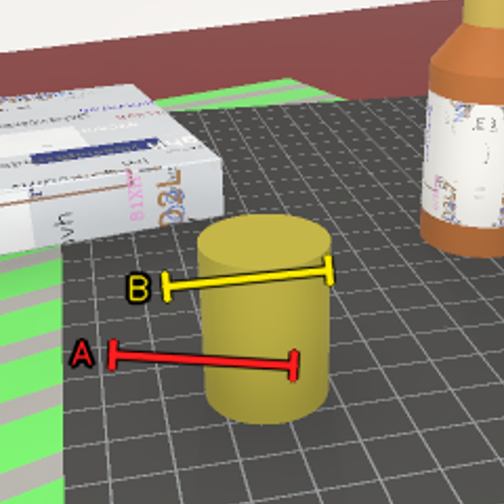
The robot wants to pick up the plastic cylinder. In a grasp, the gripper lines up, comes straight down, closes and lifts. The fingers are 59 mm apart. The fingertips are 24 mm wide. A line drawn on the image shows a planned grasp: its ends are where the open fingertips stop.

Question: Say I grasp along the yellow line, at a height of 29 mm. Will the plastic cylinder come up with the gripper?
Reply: No
